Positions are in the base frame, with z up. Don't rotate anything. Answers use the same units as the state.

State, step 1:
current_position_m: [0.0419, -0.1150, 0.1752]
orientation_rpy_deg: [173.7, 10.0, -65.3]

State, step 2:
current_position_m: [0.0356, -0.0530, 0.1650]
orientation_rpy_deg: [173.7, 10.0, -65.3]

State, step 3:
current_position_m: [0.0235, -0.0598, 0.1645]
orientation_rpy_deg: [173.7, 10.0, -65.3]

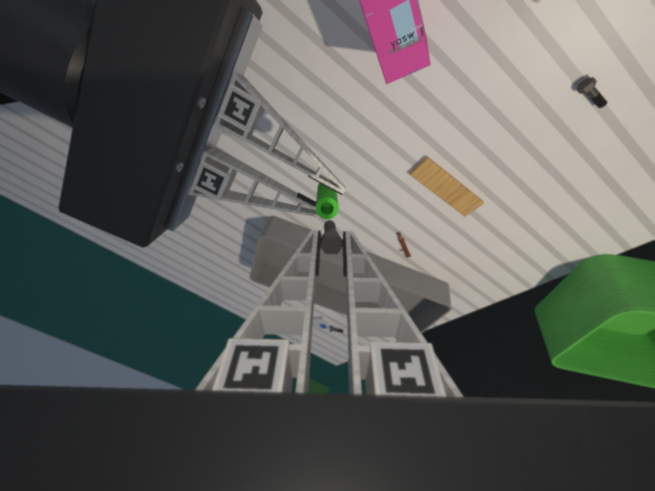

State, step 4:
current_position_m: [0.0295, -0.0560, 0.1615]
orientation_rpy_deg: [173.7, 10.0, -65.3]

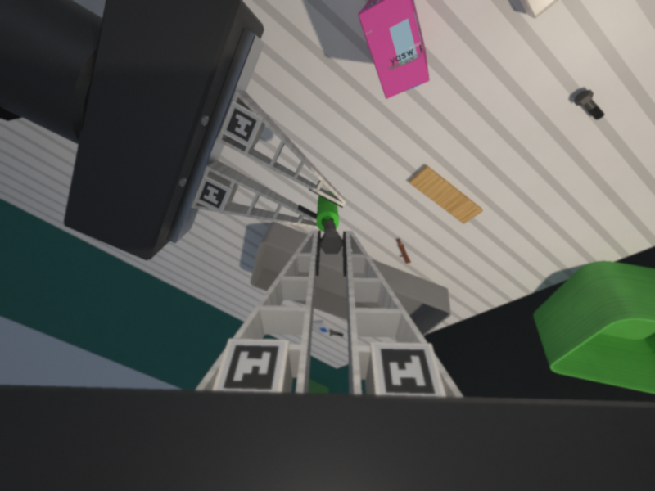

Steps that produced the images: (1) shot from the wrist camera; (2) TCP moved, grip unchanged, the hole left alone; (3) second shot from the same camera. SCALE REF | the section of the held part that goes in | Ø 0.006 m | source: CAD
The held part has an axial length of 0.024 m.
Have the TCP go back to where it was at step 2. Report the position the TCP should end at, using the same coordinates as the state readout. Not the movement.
[0.0356, -0.0530, 0.1650]
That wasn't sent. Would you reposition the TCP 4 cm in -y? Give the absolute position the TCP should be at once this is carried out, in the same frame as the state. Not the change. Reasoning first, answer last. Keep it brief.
Now at [0.0295, -0.0560, 0.1615]
Move by [0.0000, -0.0400, 0.0000]
x: 0.0295 + 0.0000 = 0.0295
y: -0.0560 - 0.0400 = -0.0960
z: 0.1615 + 0.0000 = 0.1615
Final answer: [0.0295, -0.0960, 0.1615]
